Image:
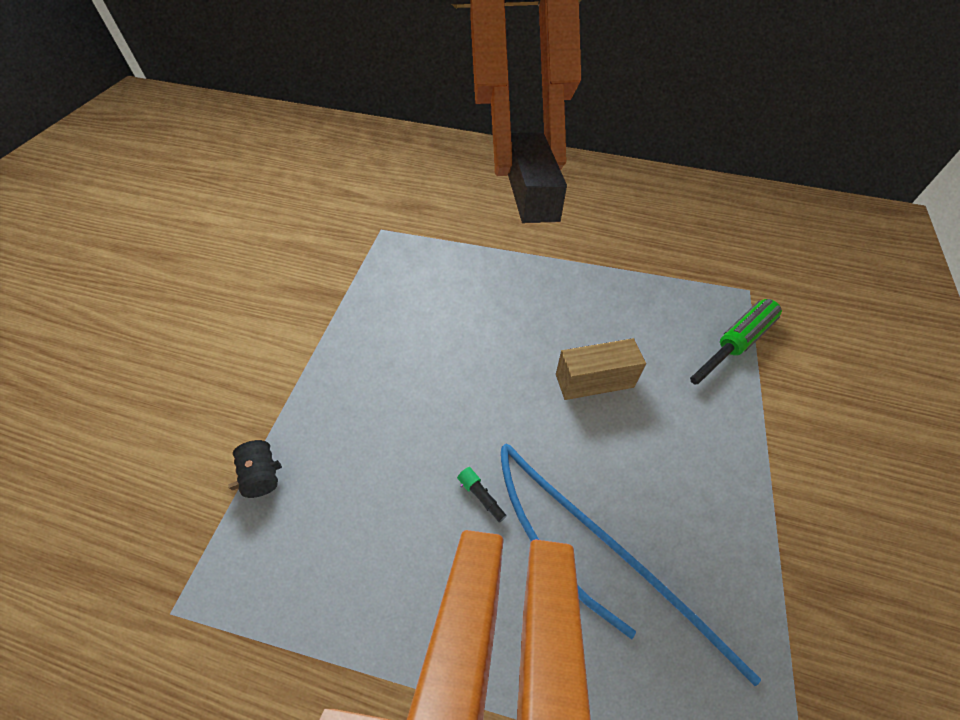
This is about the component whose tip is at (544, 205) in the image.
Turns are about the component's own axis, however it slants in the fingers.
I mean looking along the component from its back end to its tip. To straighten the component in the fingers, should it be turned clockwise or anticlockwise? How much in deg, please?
2 deg clockwise
